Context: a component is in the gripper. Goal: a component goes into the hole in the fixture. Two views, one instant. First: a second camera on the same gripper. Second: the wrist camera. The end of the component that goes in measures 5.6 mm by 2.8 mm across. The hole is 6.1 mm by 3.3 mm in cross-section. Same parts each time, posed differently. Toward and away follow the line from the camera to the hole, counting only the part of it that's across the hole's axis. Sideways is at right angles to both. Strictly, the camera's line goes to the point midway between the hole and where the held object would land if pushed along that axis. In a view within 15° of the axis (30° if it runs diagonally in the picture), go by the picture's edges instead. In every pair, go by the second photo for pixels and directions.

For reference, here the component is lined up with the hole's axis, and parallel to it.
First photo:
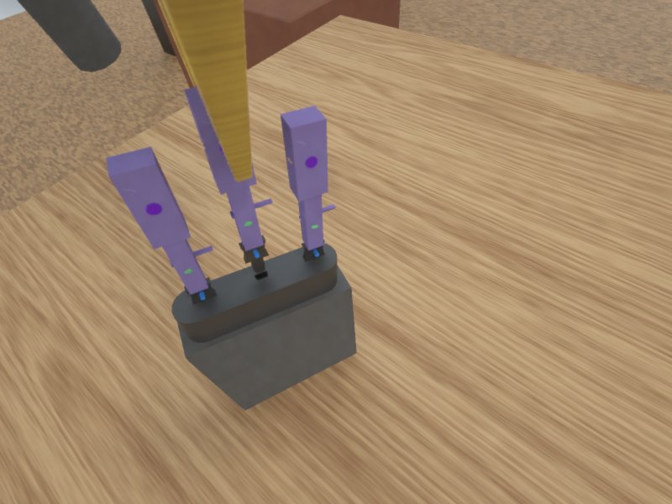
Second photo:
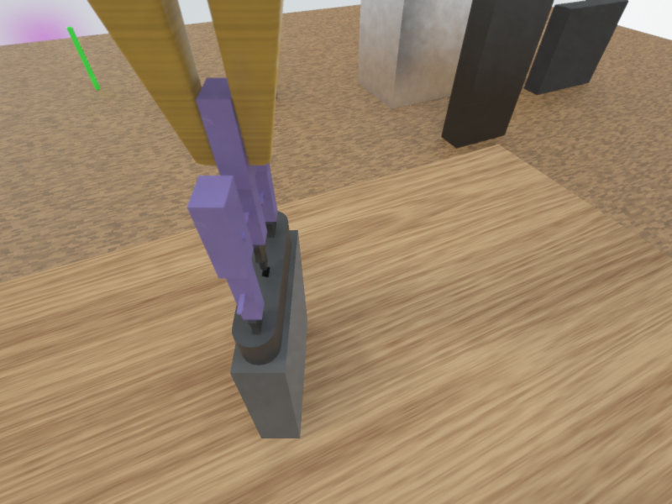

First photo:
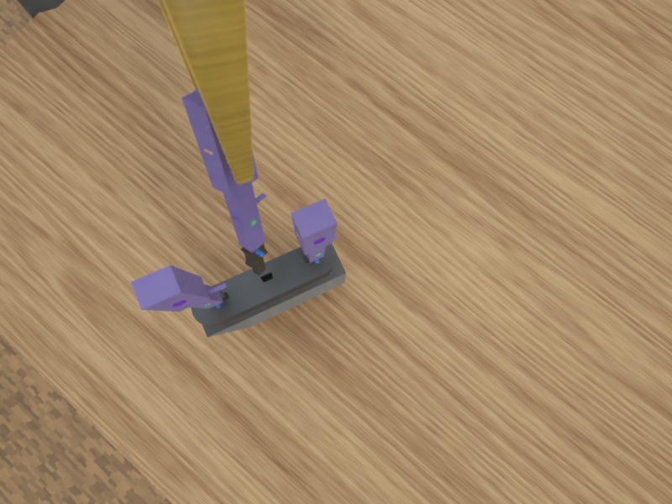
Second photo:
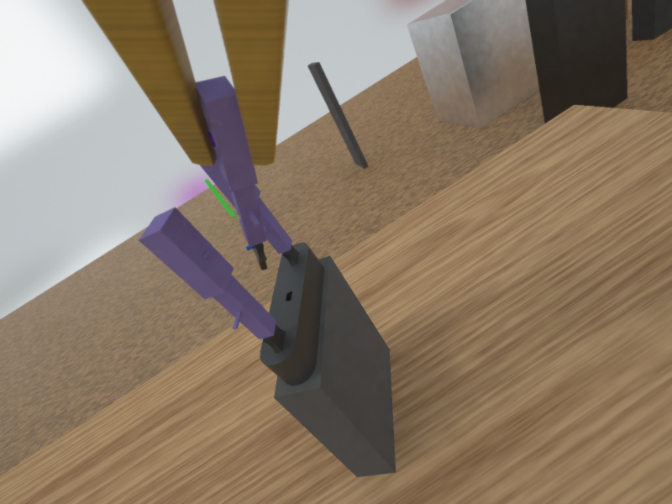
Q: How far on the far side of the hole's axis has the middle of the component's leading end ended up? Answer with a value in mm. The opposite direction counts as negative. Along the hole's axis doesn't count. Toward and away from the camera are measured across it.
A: 0.0

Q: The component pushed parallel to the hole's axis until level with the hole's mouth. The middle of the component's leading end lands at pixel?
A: (289, 296)

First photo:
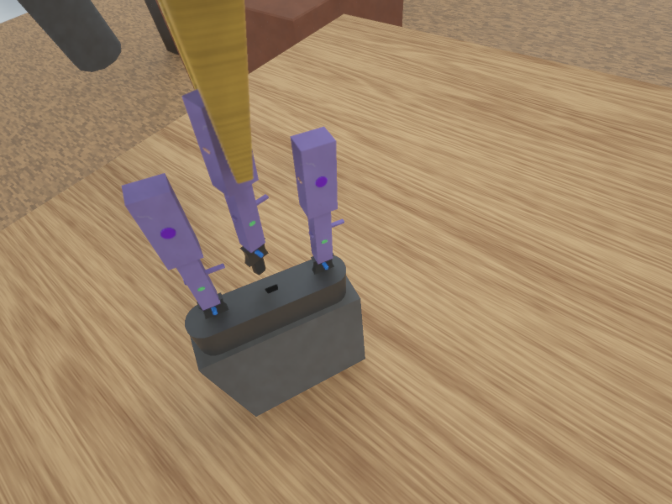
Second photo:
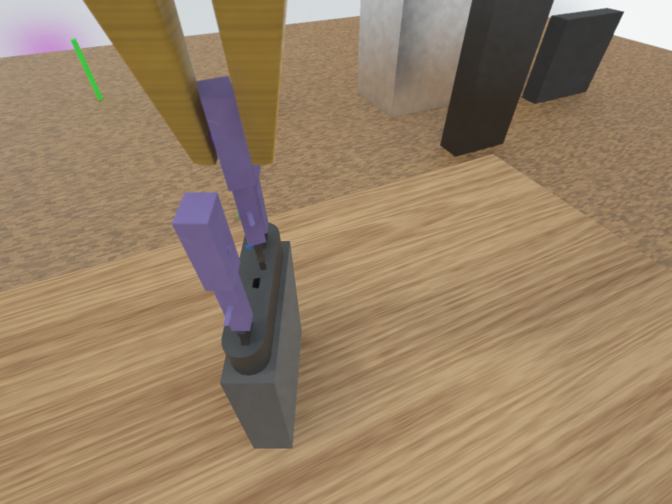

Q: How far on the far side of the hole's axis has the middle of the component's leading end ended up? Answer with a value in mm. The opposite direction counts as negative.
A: 0.5

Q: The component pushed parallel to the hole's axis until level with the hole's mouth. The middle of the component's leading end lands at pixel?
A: (266, 279)
